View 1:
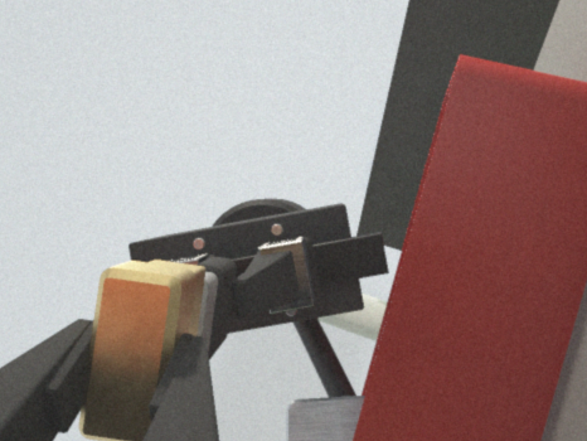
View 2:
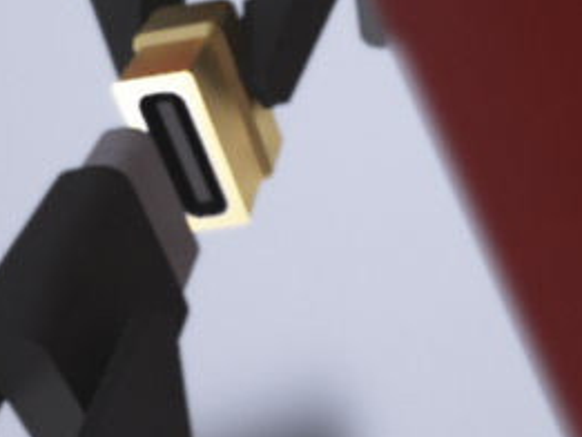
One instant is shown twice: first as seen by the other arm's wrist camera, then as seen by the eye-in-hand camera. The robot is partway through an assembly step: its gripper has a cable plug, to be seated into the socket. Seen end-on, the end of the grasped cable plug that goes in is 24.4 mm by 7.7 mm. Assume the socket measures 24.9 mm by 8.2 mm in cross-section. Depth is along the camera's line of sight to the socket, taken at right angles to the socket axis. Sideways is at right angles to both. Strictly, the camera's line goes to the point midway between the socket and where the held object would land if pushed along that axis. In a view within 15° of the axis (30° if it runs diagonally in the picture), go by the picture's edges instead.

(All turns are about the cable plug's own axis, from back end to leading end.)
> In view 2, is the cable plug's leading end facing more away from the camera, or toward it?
Away

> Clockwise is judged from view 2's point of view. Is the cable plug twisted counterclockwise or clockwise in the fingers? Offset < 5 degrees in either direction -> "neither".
Counterclockwise

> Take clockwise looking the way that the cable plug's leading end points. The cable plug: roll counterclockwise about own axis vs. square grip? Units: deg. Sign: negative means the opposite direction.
18

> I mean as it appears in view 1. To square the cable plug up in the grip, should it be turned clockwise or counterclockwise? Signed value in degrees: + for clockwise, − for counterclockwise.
-18
